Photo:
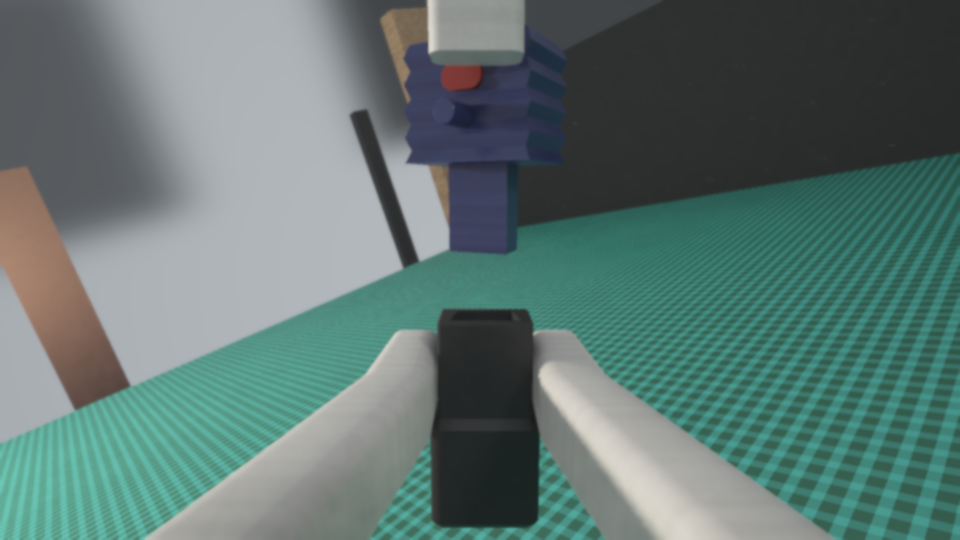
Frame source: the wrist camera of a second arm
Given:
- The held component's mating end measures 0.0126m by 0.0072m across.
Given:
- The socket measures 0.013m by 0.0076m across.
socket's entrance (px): (484, 315)
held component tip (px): (486, 251)
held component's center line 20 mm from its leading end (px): (486, 147)
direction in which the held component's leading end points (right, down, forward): [0.00, 0.99, 0.15]
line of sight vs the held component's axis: 84°
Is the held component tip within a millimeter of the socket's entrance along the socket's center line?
no
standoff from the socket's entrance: 11.4 mm
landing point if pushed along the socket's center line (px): (485, 307)
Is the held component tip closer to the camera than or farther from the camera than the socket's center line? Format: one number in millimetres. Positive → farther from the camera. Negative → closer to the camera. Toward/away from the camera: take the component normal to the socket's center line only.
6.6
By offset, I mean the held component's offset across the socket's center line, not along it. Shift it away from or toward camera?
Toward
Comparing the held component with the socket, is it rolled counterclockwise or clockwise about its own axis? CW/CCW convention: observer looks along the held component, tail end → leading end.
clockwise
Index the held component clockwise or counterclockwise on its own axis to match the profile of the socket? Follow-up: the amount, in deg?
29° counterclockwise
